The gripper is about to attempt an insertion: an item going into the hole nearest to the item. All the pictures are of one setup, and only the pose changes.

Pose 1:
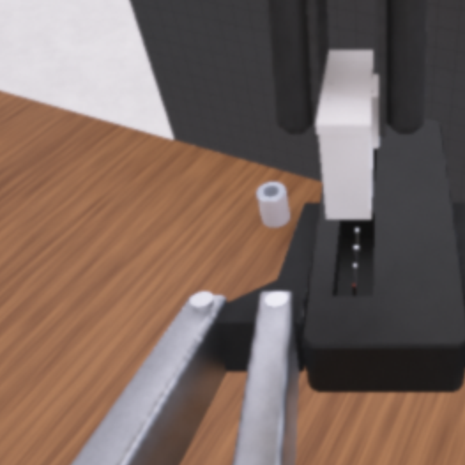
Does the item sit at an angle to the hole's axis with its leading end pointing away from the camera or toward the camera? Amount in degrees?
0 deg
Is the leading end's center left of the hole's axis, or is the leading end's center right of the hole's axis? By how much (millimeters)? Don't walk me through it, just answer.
0 mm
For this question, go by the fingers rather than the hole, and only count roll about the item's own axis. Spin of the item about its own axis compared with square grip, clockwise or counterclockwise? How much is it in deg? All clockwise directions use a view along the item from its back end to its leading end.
0 deg
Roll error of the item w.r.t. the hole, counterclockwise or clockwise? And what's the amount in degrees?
0 deg
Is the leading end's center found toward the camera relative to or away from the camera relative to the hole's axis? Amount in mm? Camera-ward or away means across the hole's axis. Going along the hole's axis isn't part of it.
0 mm
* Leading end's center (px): [351, 177]
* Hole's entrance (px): [355, 251]

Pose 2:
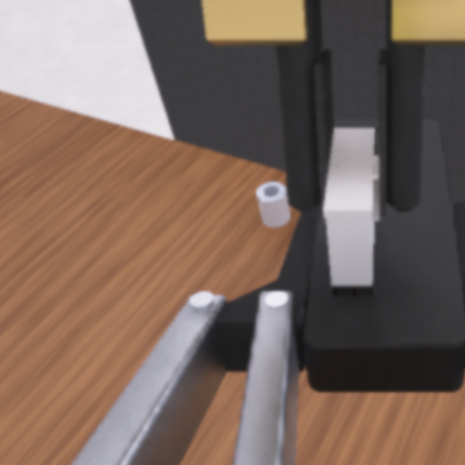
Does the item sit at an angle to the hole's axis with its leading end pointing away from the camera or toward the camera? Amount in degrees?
0 deg
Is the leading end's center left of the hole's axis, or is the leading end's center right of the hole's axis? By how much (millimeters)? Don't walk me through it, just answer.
0 mm
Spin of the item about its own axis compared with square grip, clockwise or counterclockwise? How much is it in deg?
0 deg
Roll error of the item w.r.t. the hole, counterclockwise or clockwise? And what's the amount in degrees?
0 deg
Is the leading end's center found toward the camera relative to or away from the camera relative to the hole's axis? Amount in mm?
0 mm
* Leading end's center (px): [354, 242]
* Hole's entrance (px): [355, 251]

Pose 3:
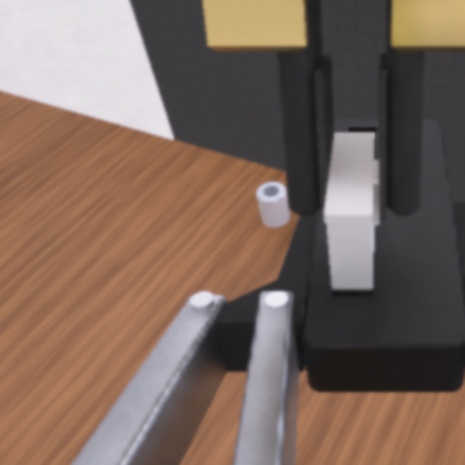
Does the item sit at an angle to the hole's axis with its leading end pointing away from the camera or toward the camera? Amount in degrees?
0 deg
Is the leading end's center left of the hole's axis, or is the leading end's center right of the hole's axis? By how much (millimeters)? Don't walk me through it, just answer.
0 mm
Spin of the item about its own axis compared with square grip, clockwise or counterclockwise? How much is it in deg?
0 deg
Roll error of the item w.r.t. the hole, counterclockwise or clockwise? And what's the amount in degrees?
0 deg
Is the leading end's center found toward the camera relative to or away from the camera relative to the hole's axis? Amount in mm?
0 mm
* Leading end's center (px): [355, 246]
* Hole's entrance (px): [355, 251]
